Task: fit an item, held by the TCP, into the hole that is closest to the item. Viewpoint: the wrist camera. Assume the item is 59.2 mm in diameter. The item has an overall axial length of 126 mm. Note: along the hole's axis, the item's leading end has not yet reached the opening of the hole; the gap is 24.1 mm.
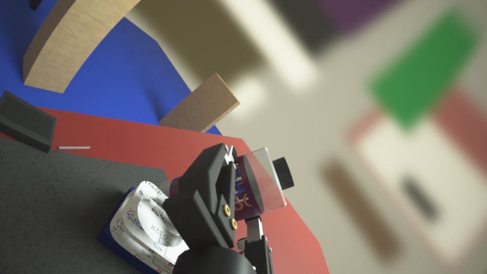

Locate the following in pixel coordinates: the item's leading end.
(171, 208)
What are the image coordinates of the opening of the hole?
(161, 219)
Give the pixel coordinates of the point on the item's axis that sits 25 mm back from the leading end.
(191, 203)
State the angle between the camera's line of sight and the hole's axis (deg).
51°
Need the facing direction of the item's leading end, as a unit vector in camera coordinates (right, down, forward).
[-0.94, 0.34, 0.09]
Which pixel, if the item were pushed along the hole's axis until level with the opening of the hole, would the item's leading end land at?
(157, 218)
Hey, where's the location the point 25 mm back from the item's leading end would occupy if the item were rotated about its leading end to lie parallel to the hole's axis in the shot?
(187, 196)
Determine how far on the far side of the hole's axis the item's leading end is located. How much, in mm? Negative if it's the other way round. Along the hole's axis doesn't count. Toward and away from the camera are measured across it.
-4.8
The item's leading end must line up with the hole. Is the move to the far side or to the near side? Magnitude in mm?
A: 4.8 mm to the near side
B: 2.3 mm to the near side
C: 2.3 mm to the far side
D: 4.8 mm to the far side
D
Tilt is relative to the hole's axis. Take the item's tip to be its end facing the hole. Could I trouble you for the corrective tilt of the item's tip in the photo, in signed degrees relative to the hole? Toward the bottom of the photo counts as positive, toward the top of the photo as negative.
+17°
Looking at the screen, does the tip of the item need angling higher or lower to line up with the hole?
Lower
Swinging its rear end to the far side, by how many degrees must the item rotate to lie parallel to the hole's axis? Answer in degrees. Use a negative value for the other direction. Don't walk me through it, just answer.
-4
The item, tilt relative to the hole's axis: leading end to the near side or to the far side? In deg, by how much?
Near side, 4°
